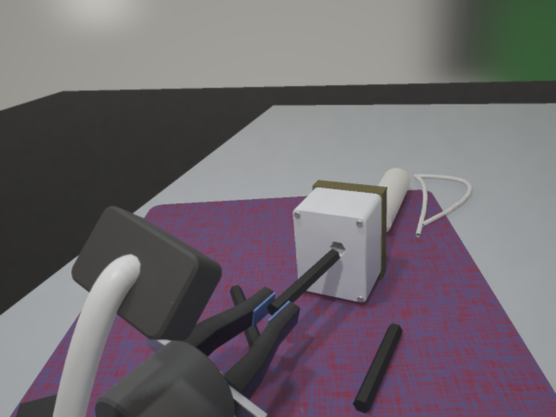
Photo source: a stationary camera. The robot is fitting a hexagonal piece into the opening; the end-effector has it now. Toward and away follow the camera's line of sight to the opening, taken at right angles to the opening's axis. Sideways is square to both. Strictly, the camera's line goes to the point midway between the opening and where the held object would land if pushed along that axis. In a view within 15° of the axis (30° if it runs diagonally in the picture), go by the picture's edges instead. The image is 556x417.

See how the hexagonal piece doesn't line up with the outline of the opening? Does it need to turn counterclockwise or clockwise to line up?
counterclockwise
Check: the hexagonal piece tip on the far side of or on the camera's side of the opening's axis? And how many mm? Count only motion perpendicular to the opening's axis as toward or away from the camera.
0.9 mm to the camera's side
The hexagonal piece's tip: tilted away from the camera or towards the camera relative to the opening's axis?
towards
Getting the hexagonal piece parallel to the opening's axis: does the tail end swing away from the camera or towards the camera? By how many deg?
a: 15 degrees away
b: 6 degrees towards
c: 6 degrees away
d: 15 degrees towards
b
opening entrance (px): [337, 248]
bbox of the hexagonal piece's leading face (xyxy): [328, 248, 340, 260]
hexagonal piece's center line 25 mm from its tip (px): [319, 268]
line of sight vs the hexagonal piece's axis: 44 degrees
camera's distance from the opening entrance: 44.3 cm
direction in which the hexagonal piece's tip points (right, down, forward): [0.59, -0.40, 0.70]
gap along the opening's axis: 11.7 mm
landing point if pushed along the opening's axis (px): [338, 248]
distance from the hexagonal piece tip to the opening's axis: 1.1 mm
